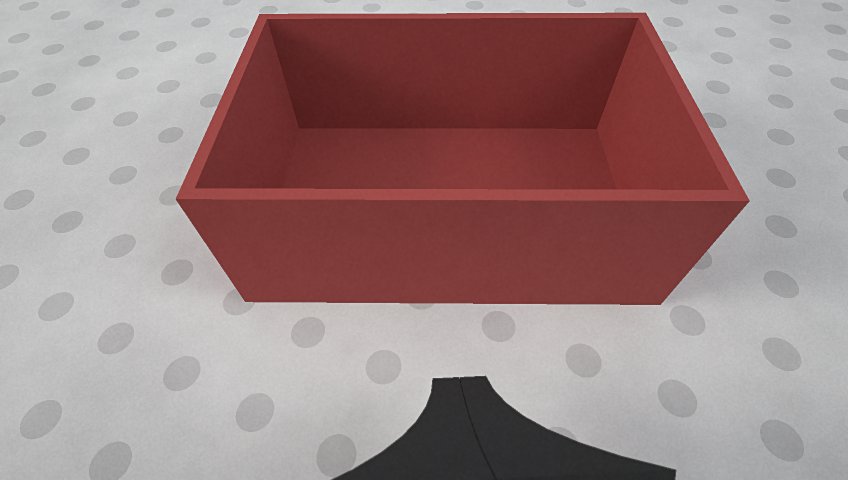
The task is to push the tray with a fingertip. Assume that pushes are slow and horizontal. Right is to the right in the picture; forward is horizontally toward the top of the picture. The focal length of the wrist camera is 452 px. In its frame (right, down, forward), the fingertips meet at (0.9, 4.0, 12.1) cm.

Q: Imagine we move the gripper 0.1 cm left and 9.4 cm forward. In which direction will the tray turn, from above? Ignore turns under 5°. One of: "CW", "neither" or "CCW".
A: neither

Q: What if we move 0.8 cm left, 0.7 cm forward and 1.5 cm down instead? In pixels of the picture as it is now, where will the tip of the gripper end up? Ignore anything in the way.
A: (429, 384)

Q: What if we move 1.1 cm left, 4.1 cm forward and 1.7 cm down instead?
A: (419, 289)

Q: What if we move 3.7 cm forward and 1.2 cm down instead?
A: (452, 293)

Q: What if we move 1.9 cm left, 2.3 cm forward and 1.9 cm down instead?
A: (397, 338)

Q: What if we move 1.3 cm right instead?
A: (508, 390)

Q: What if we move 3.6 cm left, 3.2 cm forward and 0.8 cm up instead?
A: (333, 273)

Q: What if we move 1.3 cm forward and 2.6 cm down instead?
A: (453, 375)
